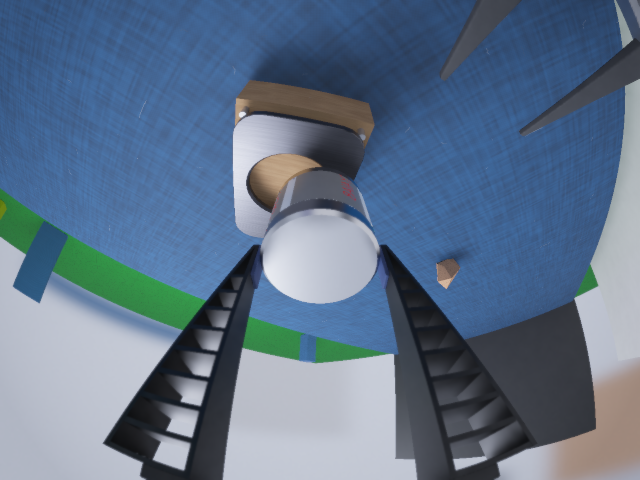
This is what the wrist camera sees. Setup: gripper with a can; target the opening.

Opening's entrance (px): (289, 189)
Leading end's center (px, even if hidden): (320, 207)
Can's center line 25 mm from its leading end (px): (320, 225)
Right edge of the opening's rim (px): (330, 193)
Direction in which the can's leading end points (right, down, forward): [0.00, -0.57, 0.82]
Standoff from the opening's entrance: 18.8 mm
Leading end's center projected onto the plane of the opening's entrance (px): (320, 190)

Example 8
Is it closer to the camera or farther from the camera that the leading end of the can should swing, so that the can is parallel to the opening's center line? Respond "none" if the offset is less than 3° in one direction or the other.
Closer

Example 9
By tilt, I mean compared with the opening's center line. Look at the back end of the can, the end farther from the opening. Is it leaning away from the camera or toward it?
Toward it

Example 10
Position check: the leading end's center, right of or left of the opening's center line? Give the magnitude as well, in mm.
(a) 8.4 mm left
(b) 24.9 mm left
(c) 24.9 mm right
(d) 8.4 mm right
c

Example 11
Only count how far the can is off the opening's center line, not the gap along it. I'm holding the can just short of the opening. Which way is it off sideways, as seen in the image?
Right.
